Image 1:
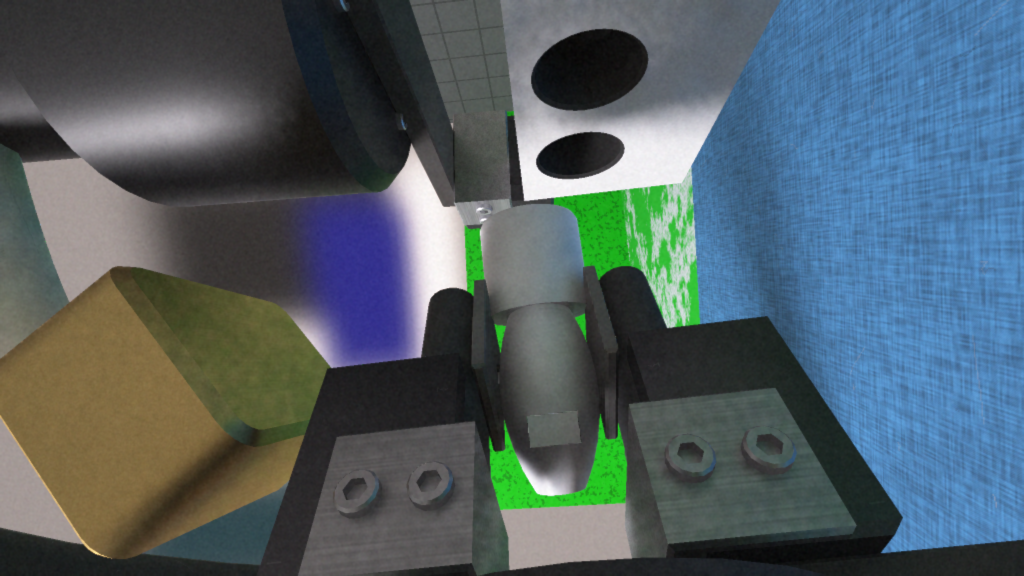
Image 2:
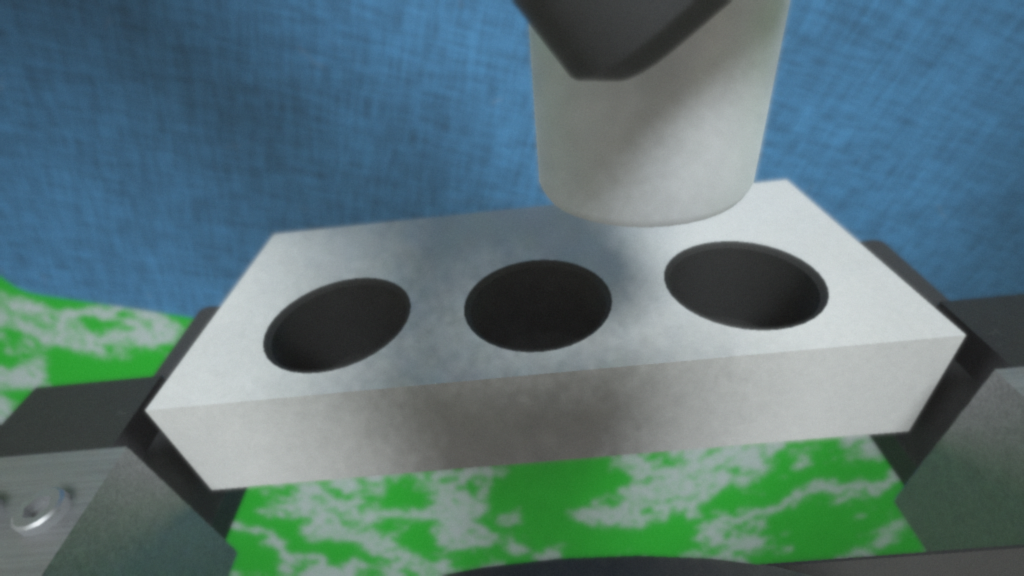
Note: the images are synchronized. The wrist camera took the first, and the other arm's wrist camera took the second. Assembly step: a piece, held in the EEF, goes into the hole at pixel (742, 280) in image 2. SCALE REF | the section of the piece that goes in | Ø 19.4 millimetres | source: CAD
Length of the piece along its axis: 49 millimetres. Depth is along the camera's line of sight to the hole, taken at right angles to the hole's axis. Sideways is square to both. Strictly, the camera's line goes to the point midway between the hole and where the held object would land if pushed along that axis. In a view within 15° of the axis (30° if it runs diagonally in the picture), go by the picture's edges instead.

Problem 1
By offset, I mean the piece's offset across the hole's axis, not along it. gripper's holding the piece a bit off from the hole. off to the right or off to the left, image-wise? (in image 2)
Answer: to the left
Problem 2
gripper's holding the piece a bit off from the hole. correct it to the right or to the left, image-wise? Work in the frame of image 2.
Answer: to the right
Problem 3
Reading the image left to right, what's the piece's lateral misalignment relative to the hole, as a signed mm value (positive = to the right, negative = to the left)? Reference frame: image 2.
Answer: -12.4 mm
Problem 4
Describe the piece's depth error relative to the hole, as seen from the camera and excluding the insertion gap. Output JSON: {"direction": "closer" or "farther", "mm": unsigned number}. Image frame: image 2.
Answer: {"direction": "closer", "mm": 20.8}
